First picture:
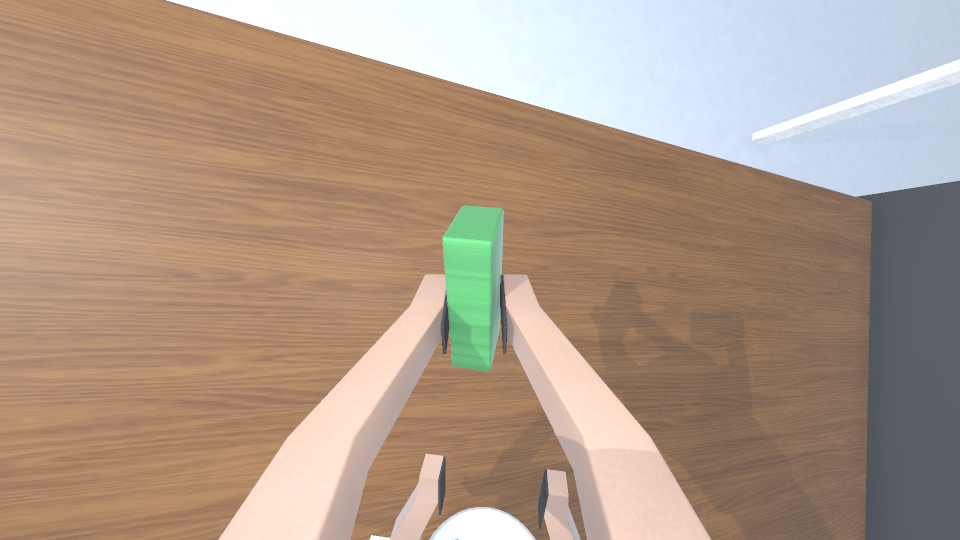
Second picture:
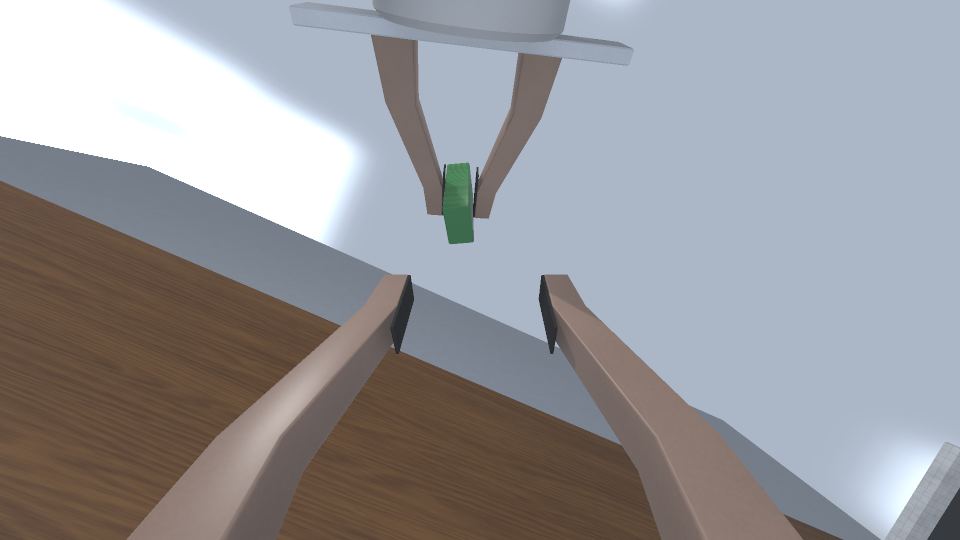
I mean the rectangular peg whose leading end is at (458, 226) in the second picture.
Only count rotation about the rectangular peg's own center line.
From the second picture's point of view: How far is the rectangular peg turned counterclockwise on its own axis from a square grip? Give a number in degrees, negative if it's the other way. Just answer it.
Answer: 10
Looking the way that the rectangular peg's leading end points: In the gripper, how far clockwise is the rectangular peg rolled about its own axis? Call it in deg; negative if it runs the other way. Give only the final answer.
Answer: 10
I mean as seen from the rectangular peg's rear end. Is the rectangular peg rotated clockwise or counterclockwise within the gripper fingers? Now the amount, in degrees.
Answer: 10° clockwise
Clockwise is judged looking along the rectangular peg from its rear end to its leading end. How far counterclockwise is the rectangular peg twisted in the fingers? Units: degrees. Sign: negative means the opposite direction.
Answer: -10
